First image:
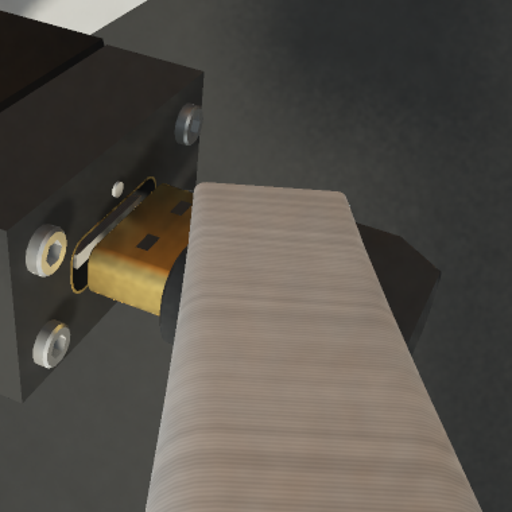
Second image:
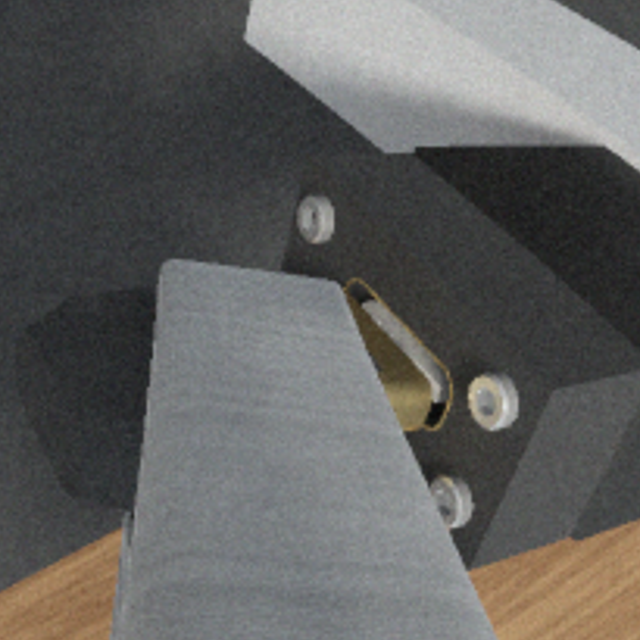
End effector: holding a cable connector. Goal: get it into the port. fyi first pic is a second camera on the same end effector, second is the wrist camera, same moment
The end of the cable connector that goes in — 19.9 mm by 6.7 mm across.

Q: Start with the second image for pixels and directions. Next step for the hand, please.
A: It's lined up and straight, so slide it straight in.
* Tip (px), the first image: (128, 234)
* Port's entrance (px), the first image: (116, 232)
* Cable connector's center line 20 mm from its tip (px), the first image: (273, 284)
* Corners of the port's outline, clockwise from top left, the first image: (71, 249), (155, 172), (153, 218), (73, 298)
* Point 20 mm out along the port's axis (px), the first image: (259, 282)
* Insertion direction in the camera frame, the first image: [-0.90, -0.32, 0.28]
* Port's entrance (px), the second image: (392, 351)
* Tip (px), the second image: (378, 355)
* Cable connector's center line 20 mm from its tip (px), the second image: (216, 382)
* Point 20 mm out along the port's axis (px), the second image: (232, 377)
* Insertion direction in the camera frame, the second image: [0.90, -0.16, 0.42]
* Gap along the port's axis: 1.7 mm
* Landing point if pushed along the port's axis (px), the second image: (391, 353)
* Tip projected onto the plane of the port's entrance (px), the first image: (116, 230)
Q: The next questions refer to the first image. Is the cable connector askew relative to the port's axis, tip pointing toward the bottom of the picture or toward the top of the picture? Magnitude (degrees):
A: 0°
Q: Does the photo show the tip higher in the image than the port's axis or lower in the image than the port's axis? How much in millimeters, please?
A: Higher, 0.2 mm
